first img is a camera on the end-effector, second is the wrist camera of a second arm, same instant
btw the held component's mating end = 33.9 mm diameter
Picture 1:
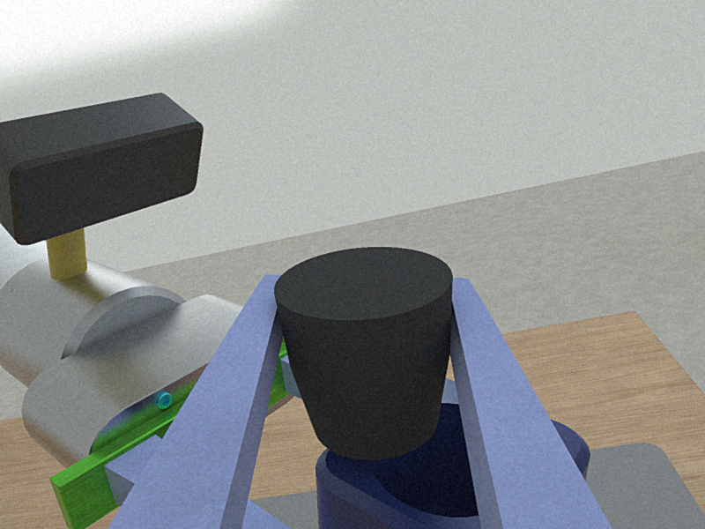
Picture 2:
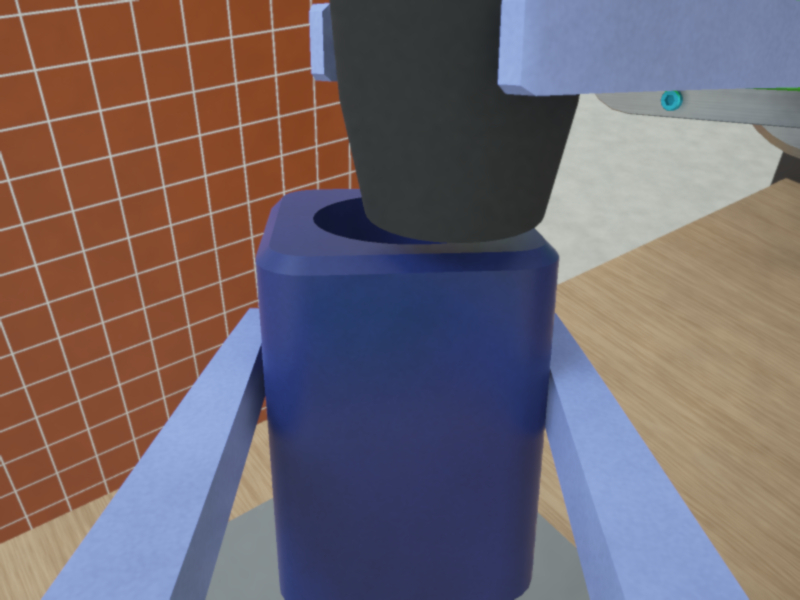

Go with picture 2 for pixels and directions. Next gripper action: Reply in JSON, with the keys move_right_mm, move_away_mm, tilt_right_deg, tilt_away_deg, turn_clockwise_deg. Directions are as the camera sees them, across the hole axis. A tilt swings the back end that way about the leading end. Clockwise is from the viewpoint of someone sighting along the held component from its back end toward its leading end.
{"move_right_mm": -6.9, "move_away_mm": 15.1, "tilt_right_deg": 0, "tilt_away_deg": 6, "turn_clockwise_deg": 0}
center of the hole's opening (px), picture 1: (448, 453)
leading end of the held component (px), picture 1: (375, 418)
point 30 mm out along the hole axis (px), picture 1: (456, 336)
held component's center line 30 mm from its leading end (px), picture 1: (364, 296)
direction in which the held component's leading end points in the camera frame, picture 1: [0.09, 0.92, 0.38]
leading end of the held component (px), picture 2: (454, 208)
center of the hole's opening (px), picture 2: (411, 216)
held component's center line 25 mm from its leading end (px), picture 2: (459, 37)
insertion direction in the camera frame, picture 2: [0.00, 0.93, 0.36]
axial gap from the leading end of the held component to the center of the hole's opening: 5 mm
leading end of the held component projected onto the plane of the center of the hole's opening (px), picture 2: (453, 241)
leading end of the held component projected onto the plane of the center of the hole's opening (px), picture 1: (375, 437)
